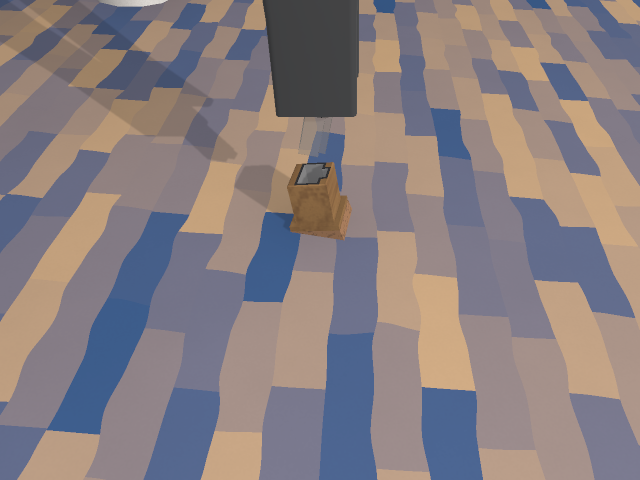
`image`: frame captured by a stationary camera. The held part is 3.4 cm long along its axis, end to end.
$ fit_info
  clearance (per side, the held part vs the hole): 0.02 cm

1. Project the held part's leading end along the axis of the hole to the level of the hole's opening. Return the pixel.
[315, 174]

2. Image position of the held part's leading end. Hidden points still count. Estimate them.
[309, 147]

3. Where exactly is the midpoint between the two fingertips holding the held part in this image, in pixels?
[319, 91]

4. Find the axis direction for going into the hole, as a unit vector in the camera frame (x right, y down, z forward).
[0.17, 0.77, 0.62]

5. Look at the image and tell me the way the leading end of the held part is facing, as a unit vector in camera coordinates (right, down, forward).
[-0.18, 0.79, 0.58]

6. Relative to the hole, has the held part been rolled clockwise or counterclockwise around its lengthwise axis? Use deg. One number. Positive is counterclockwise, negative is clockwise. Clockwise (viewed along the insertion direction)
+7

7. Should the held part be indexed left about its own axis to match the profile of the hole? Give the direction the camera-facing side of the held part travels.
Yes

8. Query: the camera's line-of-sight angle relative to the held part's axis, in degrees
63°

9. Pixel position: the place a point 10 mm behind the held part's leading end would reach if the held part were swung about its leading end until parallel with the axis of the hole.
[303, 121]

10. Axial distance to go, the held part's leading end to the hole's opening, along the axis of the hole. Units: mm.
10.3 mm

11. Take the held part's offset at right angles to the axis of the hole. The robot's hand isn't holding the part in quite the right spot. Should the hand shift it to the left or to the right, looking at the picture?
It should shift it to the left.

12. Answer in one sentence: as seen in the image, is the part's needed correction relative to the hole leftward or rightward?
Its needed correction is leftward.

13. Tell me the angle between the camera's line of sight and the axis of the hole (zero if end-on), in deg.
59°

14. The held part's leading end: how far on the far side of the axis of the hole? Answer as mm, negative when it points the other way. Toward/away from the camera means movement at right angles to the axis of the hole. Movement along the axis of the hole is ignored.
-0.9

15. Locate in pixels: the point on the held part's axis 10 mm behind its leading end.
[314, 120]

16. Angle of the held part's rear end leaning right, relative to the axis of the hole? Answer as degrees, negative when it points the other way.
+20

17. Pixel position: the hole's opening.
[310, 173]
